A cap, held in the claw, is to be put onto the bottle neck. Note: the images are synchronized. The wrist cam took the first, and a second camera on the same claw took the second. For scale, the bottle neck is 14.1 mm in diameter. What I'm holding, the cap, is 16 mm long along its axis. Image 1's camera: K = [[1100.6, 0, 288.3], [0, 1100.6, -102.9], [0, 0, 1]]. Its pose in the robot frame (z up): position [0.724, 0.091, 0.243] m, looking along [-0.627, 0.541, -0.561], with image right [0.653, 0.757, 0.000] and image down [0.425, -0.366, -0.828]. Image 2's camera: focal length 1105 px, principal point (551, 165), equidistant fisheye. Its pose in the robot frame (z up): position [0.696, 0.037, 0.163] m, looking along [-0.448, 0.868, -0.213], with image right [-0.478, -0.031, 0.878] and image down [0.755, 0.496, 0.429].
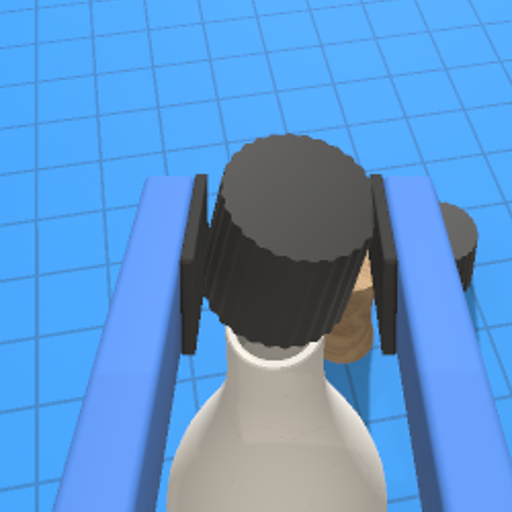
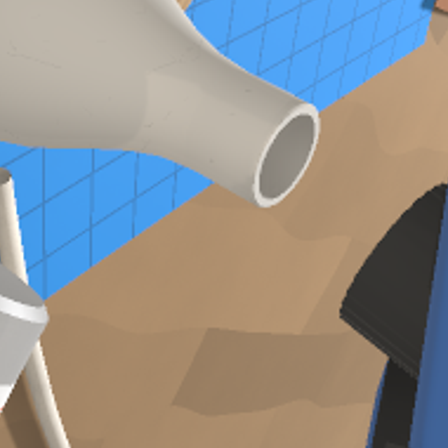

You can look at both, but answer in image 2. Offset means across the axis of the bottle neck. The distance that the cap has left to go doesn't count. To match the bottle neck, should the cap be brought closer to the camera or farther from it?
Farther

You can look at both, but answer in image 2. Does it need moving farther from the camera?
Yes.

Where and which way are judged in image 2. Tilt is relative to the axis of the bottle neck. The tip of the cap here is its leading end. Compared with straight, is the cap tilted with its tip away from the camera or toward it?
It's tilted with its tip toward the camera.

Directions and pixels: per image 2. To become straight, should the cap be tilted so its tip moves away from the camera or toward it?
It should be tilted so its tip moves away from the camera.

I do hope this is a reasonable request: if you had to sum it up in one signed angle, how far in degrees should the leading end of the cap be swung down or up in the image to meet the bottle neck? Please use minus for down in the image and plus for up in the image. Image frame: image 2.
-10°

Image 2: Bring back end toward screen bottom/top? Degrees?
Toward screen top, 10°
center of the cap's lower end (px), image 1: (274, 280)
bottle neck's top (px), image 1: (274, 323)
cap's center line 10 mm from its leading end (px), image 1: (290, 228)
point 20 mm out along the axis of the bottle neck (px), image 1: (273, 230)
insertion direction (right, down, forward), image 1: [0.00, 0.83, 0.56]
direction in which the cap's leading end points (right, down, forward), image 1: [-0.20, 0.81, 0.55]
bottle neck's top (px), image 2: (287, 157)
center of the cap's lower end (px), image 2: (394, 251)
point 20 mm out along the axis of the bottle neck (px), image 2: (426, 230)
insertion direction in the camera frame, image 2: [-0.88, -0.43, 0.21]
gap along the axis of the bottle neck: 2.0 cm
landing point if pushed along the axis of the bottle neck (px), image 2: (252, 174)
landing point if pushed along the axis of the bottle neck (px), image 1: (275, 372)
